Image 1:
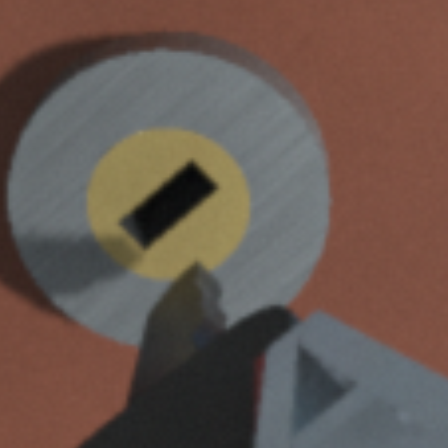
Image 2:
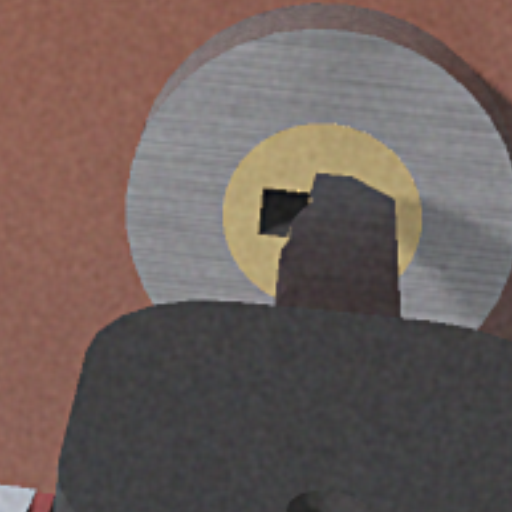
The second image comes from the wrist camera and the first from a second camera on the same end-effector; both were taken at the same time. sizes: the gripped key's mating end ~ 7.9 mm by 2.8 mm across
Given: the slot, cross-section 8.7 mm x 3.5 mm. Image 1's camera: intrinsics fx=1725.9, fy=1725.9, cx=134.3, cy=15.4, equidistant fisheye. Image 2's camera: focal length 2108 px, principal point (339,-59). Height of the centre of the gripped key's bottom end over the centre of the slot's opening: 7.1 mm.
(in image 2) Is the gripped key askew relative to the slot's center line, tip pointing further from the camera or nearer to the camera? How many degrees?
Nearer, 1°
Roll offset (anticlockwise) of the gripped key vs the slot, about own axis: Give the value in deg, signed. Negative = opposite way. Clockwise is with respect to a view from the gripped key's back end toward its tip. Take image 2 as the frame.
0
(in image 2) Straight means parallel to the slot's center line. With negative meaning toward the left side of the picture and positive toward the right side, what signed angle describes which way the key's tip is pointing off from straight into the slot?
-2°
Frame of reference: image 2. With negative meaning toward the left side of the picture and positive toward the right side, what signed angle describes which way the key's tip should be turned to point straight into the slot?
+2°
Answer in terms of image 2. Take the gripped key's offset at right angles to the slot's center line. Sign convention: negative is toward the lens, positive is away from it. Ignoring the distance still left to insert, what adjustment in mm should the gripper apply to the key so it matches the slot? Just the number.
4.7
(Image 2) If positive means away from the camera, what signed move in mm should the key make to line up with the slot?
+4.7 mm
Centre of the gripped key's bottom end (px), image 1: (198,280)
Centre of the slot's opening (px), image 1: (168,205)
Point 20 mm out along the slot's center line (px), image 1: (150,303)
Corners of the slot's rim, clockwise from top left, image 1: (117,222), (191,158), (219,187), (145,250)
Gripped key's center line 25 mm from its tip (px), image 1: (169,430)
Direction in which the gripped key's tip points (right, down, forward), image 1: [0.11, -0.27, 0.96]
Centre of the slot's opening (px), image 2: (322,217)
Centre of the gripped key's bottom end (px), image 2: (331,193)
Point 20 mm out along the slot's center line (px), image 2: (309,348)
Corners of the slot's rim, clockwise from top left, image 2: (262,187), (387,201), (381,248), (257,234)
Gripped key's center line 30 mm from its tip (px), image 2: (327,425)
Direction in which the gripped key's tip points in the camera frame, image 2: [0.00, -0.29, 0.96]
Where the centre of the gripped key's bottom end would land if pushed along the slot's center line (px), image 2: (335,154)
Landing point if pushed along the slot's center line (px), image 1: (202,246)
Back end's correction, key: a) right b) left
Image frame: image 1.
a
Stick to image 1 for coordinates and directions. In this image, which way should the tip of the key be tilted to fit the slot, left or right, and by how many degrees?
Left, 2 degrees
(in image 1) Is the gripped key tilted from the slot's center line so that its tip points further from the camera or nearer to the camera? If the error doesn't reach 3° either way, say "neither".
neither
